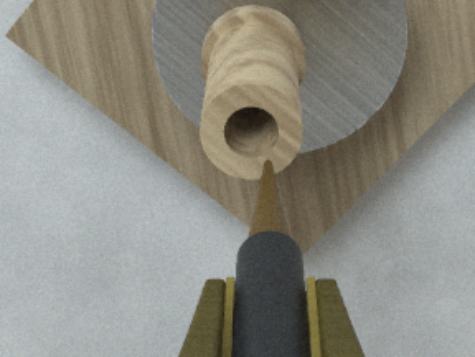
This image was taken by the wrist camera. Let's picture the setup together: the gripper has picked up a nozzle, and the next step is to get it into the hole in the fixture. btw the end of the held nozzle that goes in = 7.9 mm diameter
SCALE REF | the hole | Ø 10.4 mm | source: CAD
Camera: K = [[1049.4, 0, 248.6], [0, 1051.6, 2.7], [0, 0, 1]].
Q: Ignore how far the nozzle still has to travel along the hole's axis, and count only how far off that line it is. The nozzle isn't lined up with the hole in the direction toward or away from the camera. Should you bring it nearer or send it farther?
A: Nearer
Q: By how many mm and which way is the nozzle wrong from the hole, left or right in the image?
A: 3.2 mm right
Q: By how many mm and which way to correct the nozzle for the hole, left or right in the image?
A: 3.2 mm left
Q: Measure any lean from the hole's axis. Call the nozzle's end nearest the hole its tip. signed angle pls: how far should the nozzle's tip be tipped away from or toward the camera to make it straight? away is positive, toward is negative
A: -2°
